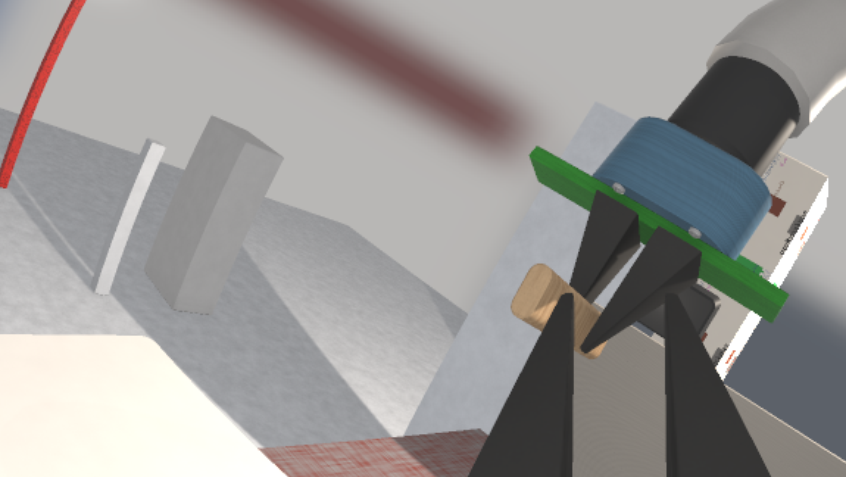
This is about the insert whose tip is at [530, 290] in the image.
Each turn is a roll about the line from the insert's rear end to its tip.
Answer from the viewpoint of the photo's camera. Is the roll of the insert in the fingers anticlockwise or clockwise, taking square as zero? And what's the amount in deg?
6 deg anticlockwise
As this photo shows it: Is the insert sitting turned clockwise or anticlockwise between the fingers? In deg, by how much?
6 deg anticlockwise
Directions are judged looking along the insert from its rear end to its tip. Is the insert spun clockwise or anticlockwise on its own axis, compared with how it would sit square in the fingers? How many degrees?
6 deg clockwise
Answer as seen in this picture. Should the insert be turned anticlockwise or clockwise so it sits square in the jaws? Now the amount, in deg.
6 deg clockwise
